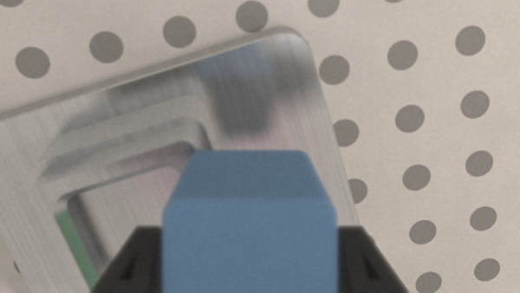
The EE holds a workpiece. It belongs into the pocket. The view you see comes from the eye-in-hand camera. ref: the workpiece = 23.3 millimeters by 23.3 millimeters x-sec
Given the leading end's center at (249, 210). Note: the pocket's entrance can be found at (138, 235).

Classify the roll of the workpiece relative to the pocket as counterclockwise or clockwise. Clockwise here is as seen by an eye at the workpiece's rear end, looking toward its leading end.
clockwise

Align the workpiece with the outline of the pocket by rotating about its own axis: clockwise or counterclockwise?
counterclockwise
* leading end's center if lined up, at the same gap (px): (134, 254)
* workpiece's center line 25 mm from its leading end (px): (249, 276)
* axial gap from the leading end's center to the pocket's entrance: 5.6 mm
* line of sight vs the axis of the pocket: 37°
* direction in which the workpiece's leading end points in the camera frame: [0.00, -0.01, 1.00]

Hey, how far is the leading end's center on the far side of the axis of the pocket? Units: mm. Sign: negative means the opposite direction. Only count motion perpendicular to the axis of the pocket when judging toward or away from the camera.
-10.3

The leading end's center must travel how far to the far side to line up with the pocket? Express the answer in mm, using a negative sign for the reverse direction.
10.3

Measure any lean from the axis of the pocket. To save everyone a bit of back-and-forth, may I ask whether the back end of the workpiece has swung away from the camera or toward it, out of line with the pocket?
Toward

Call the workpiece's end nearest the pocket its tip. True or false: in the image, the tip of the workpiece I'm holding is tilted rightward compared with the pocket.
True

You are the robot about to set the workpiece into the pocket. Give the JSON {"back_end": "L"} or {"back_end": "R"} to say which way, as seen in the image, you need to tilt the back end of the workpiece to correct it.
{"back_end": "R"}
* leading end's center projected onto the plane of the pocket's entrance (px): (247, 193)
